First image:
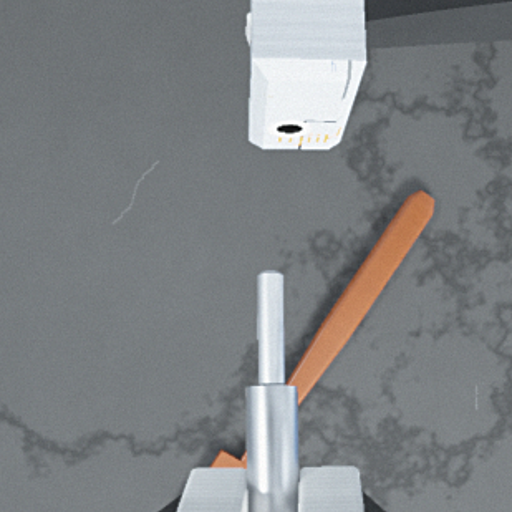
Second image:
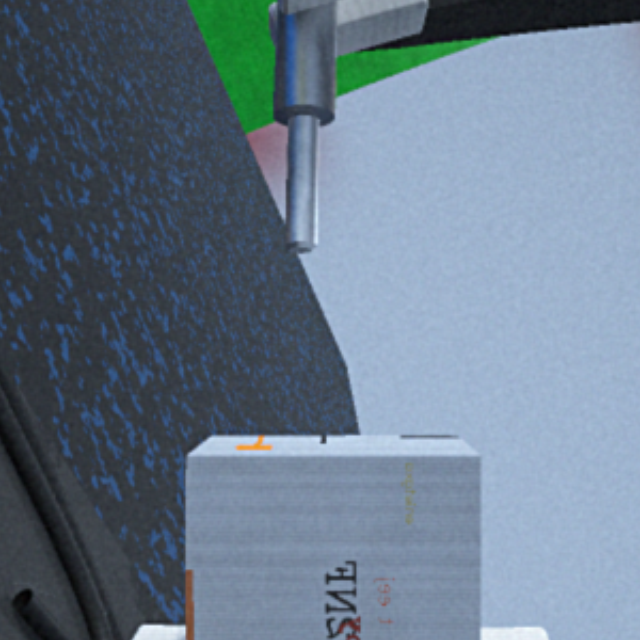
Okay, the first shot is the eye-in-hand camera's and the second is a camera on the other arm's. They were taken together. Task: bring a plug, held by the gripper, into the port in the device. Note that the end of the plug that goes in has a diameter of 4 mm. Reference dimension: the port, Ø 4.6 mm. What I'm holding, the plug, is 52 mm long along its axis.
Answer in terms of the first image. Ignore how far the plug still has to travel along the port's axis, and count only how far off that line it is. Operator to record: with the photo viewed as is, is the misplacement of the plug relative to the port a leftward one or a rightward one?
Leftward
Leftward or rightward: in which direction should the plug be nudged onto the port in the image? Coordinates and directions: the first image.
Rightward
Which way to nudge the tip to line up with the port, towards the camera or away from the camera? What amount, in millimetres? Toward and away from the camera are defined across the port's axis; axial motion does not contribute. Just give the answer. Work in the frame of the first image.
0.3 mm towards
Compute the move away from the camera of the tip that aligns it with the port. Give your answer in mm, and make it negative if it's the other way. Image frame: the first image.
-0.3
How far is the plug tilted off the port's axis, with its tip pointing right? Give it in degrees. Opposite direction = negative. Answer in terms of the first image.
0
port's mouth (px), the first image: (289, 128)
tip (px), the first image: (270, 272)
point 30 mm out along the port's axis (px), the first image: (291, 309)
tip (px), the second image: (300, 250)
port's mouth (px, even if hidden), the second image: (299, 441)
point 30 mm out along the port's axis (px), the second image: (303, 195)
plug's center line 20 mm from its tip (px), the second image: (304, 102)
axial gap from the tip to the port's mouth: 24.0 mm
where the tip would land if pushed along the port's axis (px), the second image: (298, 443)
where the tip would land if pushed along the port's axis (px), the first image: (269, 129)
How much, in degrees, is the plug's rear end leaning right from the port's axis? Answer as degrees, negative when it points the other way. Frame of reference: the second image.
0
